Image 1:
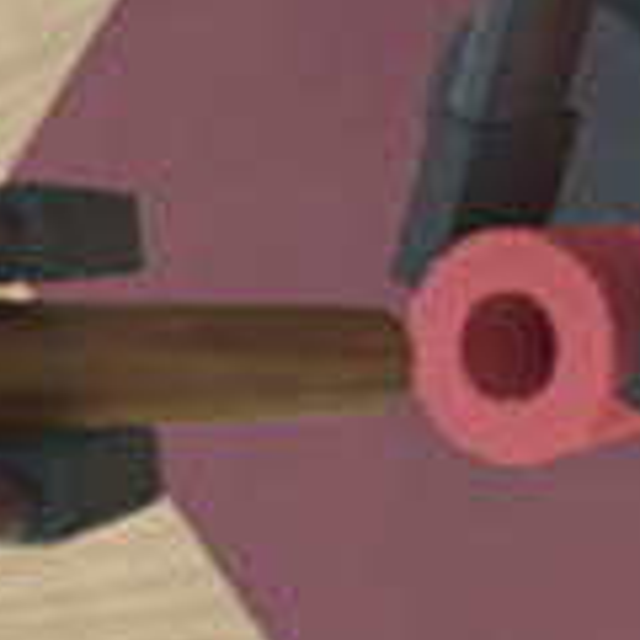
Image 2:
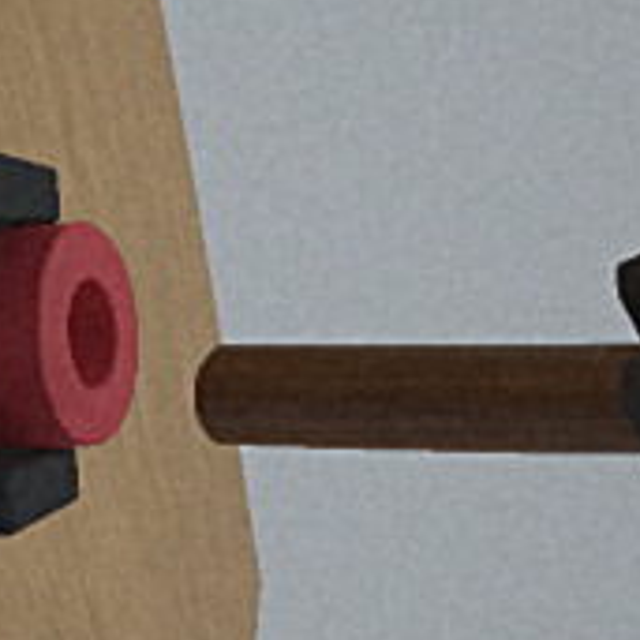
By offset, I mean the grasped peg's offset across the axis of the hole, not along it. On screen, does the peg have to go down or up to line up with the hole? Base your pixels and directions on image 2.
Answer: Up

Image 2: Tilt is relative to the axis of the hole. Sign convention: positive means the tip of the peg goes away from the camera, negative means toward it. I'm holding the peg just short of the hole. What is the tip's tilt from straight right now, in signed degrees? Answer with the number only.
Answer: 3

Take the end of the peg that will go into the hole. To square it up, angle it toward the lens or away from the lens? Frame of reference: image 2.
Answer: Toward the lens

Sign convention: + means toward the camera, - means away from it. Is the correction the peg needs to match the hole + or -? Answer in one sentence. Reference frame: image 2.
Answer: The correction is +.

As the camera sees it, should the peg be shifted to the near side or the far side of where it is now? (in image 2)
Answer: the near side

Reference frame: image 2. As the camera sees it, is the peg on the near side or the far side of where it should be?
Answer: the far side

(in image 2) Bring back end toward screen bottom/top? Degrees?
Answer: Toward screen top, 3°

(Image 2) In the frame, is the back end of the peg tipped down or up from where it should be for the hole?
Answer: down

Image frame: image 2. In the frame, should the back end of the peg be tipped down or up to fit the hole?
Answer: up
